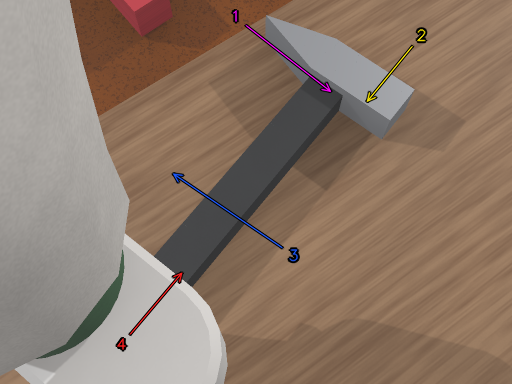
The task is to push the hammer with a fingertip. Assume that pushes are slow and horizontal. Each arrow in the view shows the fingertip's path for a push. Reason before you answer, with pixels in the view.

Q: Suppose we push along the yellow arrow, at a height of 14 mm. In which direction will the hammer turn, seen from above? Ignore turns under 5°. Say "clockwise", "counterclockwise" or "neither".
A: Center of mass: [333, 89]
Path: [412, 46] to [367, 101]
Looking along the push, its line passes 20 mm left of the center of mass.
Pushing on the left turns it clockwise.
Answer: clockwise
